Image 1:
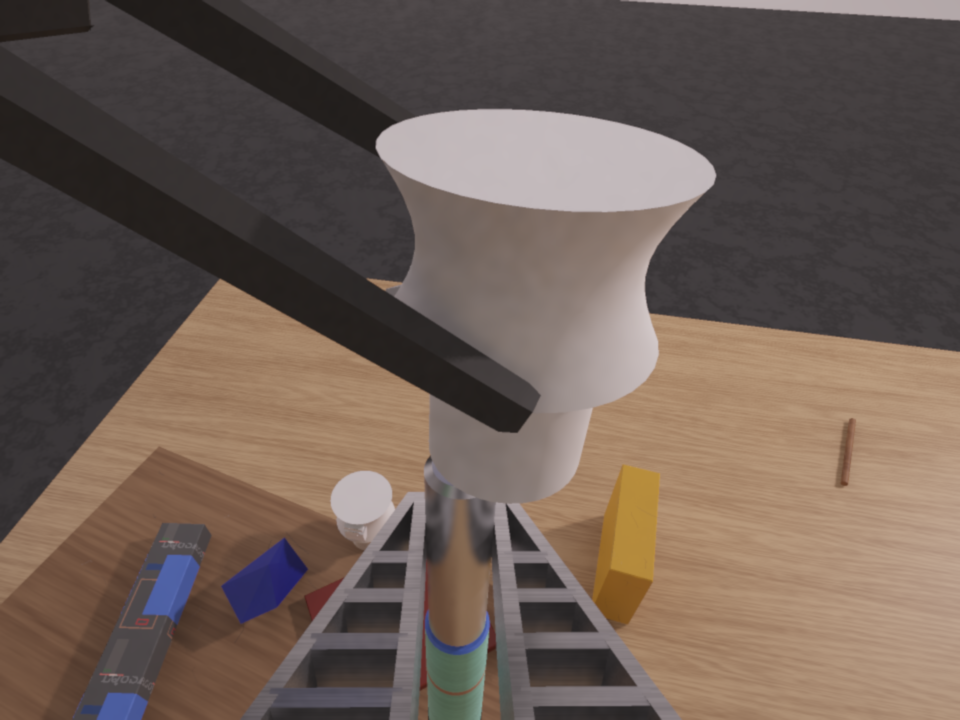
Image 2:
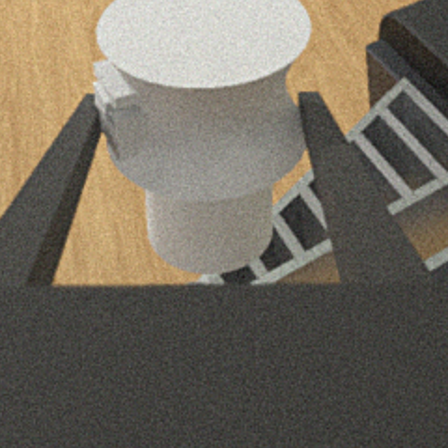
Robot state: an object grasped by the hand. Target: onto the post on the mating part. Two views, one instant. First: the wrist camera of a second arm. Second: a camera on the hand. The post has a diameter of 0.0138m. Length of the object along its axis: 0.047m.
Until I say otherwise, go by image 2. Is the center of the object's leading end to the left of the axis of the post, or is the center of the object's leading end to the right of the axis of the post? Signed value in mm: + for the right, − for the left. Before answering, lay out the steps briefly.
Leading end at [210, 228], post at [195, 303]
Gap along the axis ≈ 11.1 mm
Pushed straight on, it lands at [210, 269]
Its miss has a component of 16.0 px to the right
Scale that way ≈ 5.08 px/mm
Offset = 16.0 / 5.08 = 3.1 mm
Final answer: +3.1
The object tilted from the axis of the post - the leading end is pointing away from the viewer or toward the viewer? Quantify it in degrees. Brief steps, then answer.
Leading end at [210, 228]
30 mm back along its center line: [206, 103]
If it were straight, that would be at [209, 105]
The difference has a component of 2.7 px away from the viewer
At about 3.45 px/mm, that's 2.7 / 3.45 = 0.8 mm
Its back end leans asin(0.8 / 30) = 2° that way, so its leading end points toward the viewer
Final answer: toward, 2 degrees
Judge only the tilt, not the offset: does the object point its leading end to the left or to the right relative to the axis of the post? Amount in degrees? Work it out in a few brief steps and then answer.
Leading end at [210, 228]
30 mm back along its center line: [206, 103]
If it were straight, that would be at [209, 105]
The difference has a component of 2.9 px to the left
At about 5.53 px/mm, that's 2.9 / 5.53 = 0.5 mm
Its back end leans asin(0.5 / 30) = 1° that way, so its leading end points to the right
Final answer: right, 1 degree
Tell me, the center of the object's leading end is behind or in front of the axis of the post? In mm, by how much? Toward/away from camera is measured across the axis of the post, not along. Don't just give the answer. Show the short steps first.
Image 2: leading end at [210, 228], post at [195, 303]
Image 1: leading end at [503, 445], post at [461, 464]
Let g be the gap along the axis, d the offset away from image 2's camera, and s the offset to the right in image 2
s ≈ 3.2 mm
In image 2 it looks 13.7 mm out along the axis: 0.66 g + 0.75 d - 0.01 s = 13.7
In image 1 it looks 3.2 mm out along the axis: 0.68 g - 0.26 d - 0.69 s = 3.2
Solving: g = 11.2 mm, d = 8.5 mm
Final answer: behind, 8.5 mm
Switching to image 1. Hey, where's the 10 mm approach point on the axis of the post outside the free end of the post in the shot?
[462, 424]
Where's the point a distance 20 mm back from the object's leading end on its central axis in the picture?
[517, 343]
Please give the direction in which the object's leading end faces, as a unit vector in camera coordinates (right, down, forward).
[-0.06, 0.80, 0.60]
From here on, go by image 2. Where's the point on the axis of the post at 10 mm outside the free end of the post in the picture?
[194, 266]
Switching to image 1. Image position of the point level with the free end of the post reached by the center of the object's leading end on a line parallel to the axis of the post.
[499, 490]
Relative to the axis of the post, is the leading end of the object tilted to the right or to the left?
left
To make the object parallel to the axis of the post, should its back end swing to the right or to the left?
left
